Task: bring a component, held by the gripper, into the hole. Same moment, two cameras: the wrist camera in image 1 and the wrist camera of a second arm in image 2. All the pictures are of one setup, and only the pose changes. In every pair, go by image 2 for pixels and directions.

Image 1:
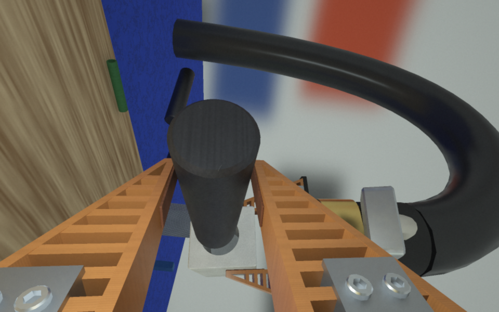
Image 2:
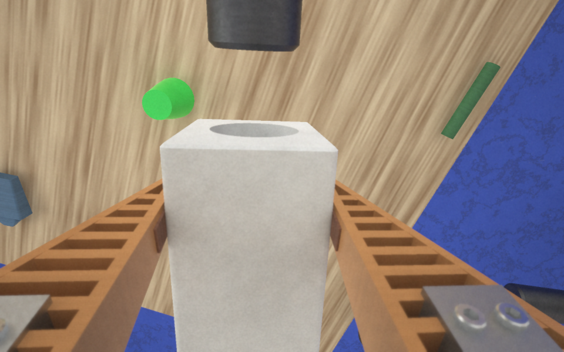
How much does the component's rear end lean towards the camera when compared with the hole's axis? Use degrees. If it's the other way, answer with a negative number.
+7
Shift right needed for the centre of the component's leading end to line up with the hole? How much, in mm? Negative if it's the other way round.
0
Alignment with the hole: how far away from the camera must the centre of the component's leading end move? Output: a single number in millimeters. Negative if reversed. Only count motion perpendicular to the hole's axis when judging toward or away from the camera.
0
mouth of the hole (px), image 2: (254, 129)
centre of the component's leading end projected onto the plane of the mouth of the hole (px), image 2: (253, 129)

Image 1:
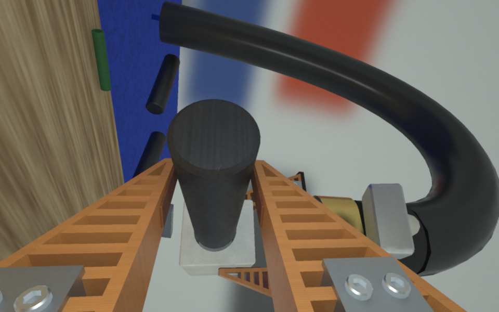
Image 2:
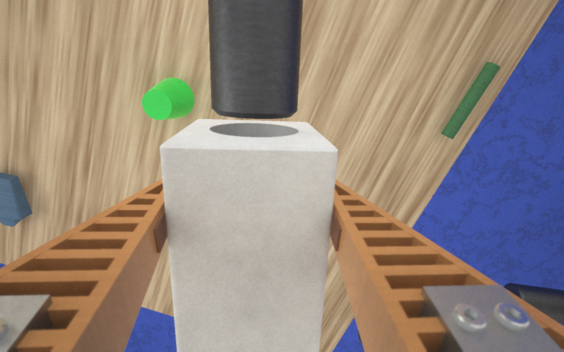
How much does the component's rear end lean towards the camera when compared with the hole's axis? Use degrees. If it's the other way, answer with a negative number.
0
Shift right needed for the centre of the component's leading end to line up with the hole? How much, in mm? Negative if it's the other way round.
0
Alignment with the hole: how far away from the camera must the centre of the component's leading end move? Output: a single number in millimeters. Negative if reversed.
0
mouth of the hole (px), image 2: (254, 129)
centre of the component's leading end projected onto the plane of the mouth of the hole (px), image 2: (254, 129)

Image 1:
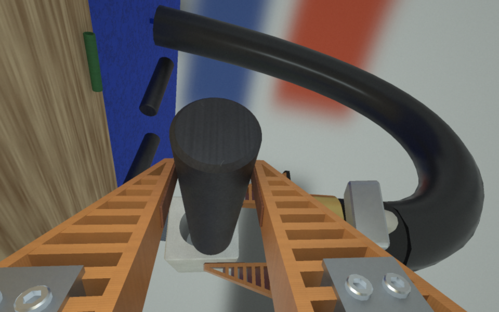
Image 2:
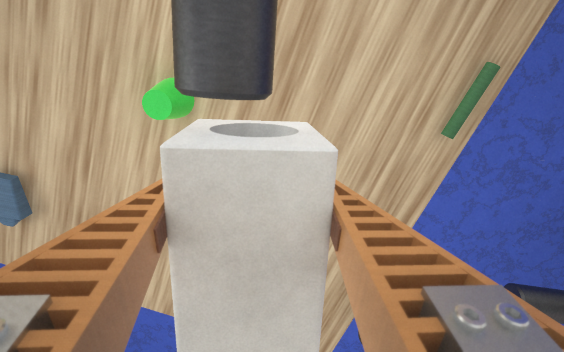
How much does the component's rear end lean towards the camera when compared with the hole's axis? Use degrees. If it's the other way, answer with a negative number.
+1
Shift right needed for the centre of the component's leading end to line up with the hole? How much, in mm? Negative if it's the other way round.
+10
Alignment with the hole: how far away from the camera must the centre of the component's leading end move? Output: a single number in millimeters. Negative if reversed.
+9
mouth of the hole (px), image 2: (254, 129)
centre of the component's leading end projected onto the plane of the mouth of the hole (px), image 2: (225, 132)

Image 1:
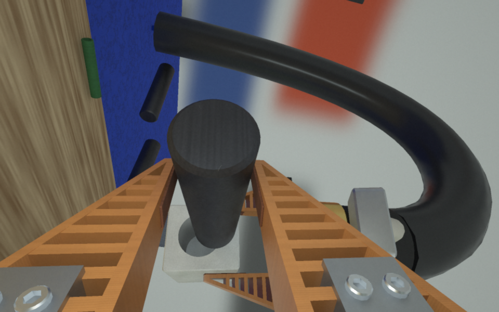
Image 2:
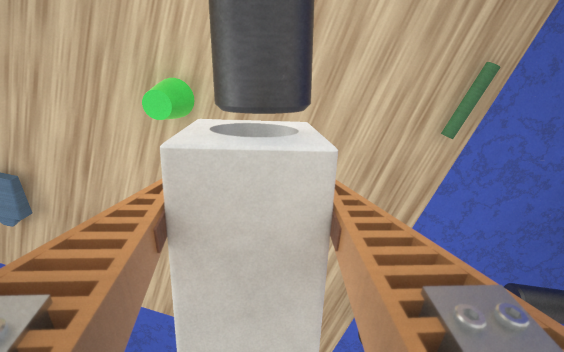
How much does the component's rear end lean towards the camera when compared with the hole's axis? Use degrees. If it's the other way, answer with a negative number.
0
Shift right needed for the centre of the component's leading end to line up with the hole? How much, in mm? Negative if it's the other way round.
-3
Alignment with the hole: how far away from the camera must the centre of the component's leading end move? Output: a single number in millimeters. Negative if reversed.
+12
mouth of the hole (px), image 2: (254, 129)
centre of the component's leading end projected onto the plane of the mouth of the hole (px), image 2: (262, 135)

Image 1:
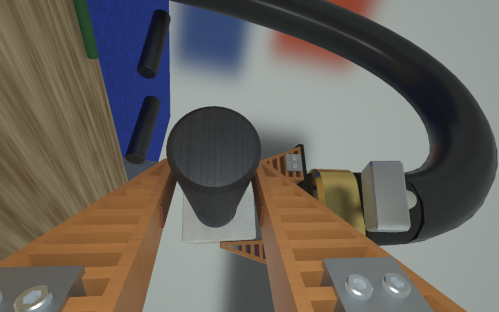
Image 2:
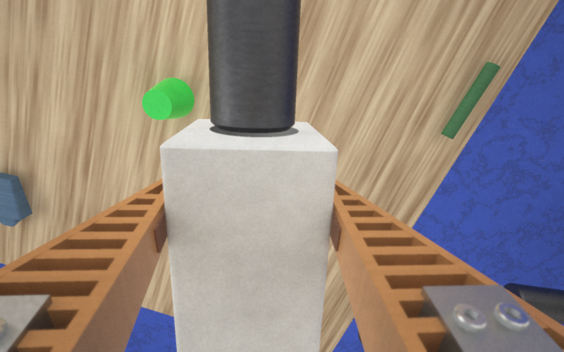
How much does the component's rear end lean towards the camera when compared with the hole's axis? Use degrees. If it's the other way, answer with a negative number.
0
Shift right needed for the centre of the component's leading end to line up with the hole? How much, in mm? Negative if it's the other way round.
+1
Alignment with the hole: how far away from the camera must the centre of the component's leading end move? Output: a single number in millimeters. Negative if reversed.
-1
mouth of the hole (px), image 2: (254, 129)
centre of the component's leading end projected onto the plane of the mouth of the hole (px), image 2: (253, 128)

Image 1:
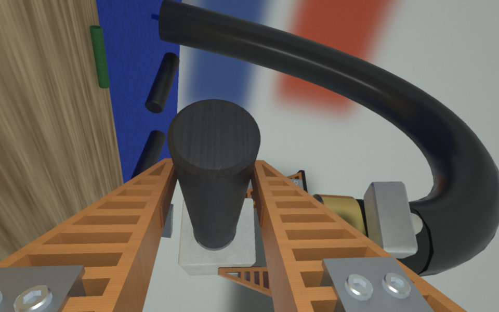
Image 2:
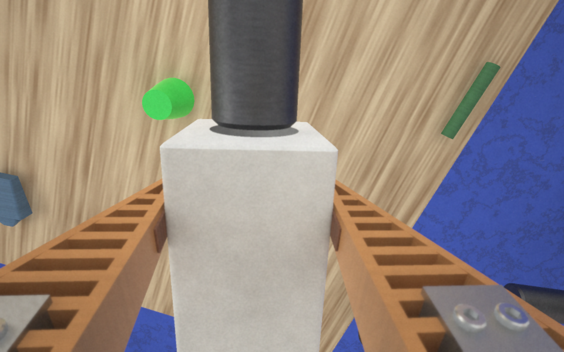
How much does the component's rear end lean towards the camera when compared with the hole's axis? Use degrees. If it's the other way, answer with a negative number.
0
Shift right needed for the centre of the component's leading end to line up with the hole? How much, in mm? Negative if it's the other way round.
0
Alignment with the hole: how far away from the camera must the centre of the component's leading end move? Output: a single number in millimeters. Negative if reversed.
0
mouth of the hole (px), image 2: (254, 129)
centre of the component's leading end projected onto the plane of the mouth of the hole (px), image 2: (254, 129)
